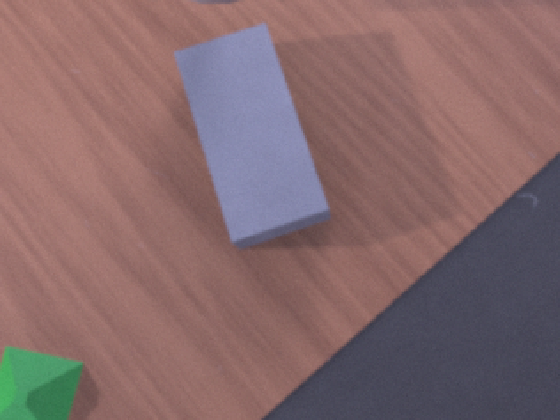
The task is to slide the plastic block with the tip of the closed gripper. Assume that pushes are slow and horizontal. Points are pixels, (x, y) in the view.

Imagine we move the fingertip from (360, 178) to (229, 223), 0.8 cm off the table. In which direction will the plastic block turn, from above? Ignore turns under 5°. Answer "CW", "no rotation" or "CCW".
CW
